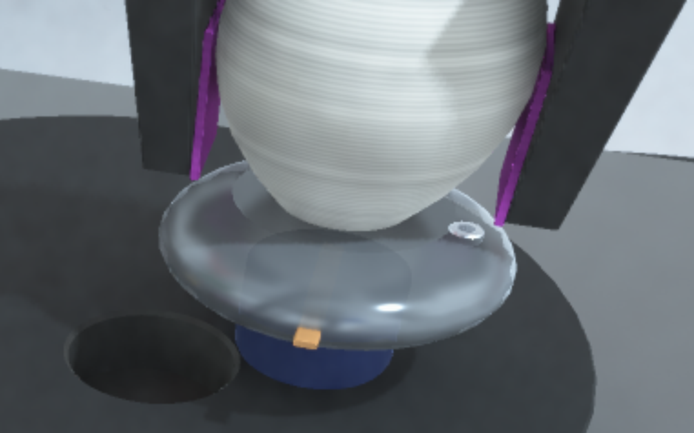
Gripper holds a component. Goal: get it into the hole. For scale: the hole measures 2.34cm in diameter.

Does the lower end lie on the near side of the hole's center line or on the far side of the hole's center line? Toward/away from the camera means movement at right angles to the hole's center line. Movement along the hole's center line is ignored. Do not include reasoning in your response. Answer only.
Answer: Far side

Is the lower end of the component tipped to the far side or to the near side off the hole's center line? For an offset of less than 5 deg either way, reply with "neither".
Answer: neither

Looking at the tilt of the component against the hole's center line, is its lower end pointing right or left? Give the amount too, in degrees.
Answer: 0 deg

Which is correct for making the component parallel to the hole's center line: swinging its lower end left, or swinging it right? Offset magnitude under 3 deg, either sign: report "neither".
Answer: neither
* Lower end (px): (311, 348)
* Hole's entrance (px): (151, 353)
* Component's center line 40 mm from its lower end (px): (371, 63)
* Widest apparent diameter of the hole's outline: 167 px
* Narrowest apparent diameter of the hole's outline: 88 px
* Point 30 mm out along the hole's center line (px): (174, 148)
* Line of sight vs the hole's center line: 58 deg

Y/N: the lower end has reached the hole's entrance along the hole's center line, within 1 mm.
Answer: Yes
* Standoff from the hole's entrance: 0.1 mm
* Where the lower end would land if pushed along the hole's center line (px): (311, 349)
